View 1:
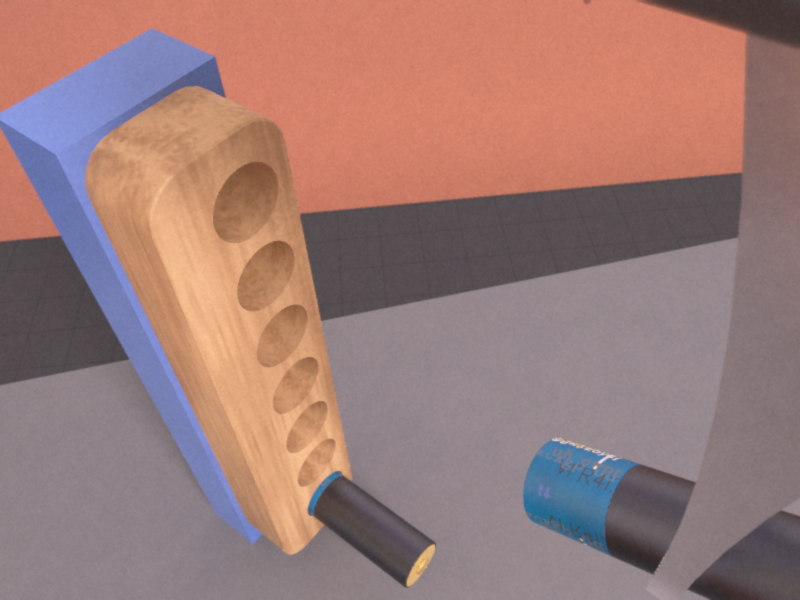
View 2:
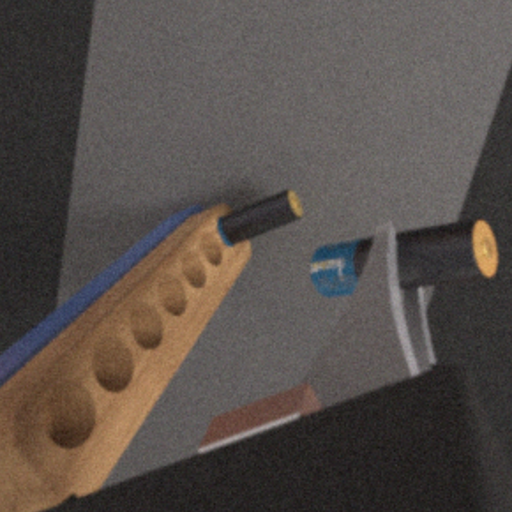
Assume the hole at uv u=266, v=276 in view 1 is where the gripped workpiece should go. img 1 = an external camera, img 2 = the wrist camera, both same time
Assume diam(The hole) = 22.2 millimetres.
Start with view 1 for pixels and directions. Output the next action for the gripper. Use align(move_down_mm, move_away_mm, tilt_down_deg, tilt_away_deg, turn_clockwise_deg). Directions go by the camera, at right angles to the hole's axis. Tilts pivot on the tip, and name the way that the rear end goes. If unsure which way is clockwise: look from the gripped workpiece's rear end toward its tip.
align(-6.2, -10.0, 11, 23, 0)
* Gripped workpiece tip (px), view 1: (548, 480)
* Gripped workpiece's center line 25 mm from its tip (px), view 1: (645, 517)
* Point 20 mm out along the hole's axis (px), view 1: (319, 308)
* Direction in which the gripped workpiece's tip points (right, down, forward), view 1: [-0.68, -0.14, 0.72]
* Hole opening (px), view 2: (113, 364)
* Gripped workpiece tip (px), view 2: (327, 270)
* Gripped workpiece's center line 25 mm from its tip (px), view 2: (377, 263)
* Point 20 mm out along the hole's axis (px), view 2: (157, 347)
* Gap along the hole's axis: 93.1 mm
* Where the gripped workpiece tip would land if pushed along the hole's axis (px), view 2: (130, 348)
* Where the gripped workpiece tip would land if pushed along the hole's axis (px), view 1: (271, 305)

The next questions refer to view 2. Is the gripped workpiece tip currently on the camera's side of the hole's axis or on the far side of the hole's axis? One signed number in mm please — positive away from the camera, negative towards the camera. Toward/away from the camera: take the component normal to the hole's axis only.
11.2
